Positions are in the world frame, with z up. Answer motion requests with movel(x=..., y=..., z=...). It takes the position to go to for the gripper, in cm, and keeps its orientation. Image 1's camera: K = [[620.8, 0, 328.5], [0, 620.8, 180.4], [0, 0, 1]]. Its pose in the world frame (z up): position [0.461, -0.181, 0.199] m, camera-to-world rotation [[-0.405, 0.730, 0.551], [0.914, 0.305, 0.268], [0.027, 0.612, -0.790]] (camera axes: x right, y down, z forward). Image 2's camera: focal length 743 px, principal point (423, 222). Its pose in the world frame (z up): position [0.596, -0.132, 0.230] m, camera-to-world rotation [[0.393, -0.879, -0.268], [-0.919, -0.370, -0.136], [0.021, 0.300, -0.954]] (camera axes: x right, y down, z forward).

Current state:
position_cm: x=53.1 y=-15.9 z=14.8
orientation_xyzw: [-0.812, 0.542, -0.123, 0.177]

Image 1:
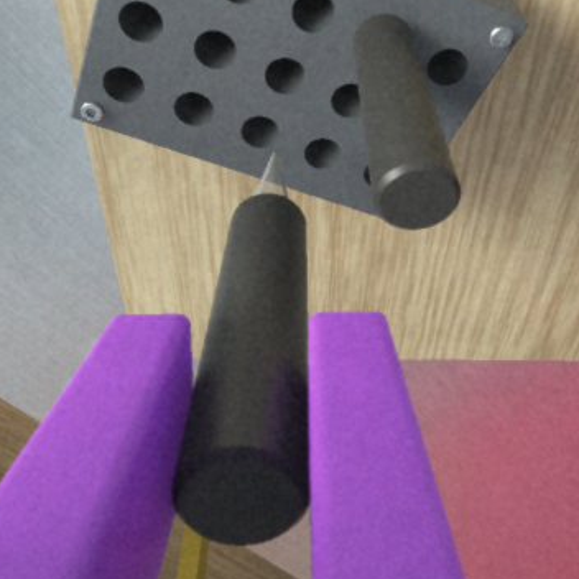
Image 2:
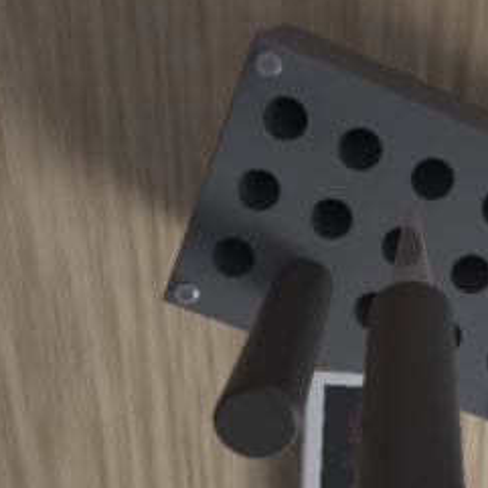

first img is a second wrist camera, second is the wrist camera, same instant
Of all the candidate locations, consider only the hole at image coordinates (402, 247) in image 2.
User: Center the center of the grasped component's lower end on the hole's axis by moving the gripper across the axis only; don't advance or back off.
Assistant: movel(x=51.6, y=-16.3, z=14.8)
